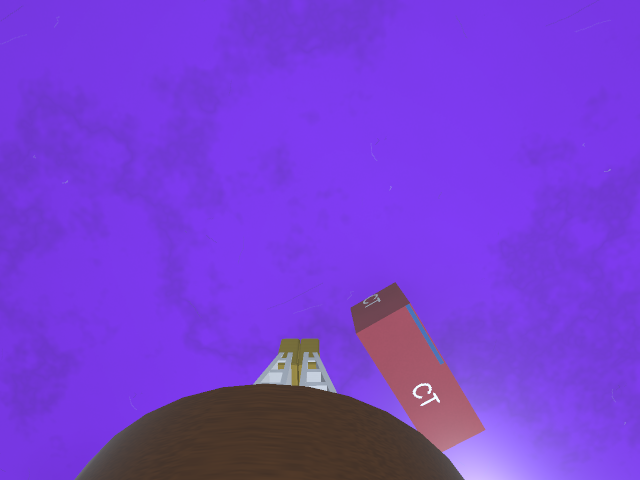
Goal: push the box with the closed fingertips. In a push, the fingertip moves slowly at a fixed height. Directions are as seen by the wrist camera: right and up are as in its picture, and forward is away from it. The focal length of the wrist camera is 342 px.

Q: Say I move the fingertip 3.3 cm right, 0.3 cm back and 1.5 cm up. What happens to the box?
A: It slides, and turns clockwise by about 25° (seen from above).
